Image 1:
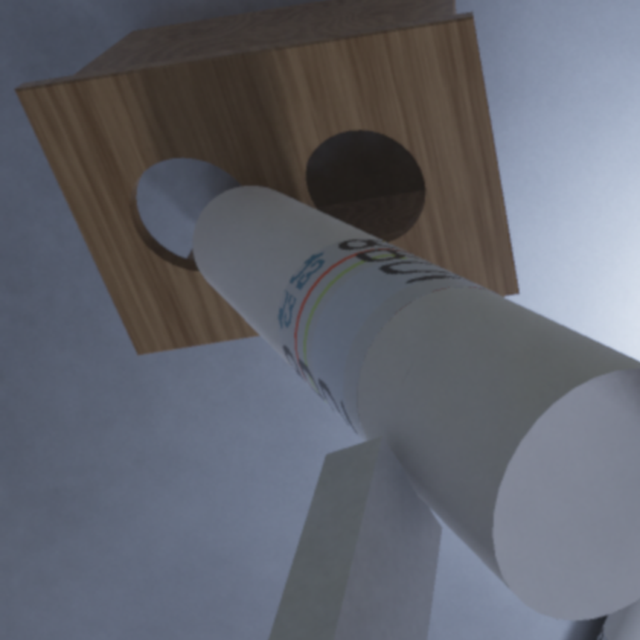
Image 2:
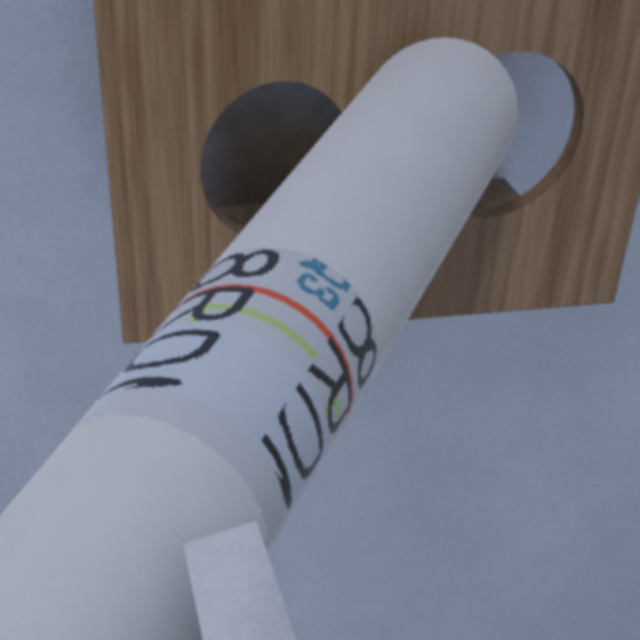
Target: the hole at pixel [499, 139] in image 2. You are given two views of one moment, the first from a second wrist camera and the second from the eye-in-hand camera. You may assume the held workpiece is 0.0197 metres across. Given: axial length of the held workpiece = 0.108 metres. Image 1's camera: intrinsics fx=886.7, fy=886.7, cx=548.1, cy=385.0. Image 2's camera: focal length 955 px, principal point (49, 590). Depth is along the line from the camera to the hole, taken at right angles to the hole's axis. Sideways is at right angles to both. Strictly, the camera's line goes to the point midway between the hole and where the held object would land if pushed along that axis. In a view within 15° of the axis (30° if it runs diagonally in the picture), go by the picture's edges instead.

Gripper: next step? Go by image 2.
Swing the held workpiece's tail end 25.6° right and 11.4° toward the top of the picture, pivoting on its tip. Shift the held workpiece 10.0 mm right and 3.4 mm toward the bottom of the picture. Then push it straight in.
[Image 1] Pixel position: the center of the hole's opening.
(194, 217)
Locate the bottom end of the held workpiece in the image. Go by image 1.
(252, 243)
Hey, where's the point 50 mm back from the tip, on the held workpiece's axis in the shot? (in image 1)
(348, 311)
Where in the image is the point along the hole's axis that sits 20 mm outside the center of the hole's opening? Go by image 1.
(163, 268)
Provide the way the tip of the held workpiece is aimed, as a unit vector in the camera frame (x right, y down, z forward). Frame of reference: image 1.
[-0.51, -0.30, 0.81]
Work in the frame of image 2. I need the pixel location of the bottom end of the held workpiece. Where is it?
(437, 117)
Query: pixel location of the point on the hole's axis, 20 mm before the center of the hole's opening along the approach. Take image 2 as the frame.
(546, 181)
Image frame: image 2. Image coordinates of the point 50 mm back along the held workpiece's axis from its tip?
(294, 318)
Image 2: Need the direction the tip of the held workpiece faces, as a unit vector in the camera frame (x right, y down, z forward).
[0.51, -0.68, 0.53]
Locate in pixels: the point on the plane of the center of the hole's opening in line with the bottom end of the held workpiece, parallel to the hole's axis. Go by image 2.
(430, 110)
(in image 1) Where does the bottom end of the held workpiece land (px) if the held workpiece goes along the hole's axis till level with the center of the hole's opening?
(256, 233)
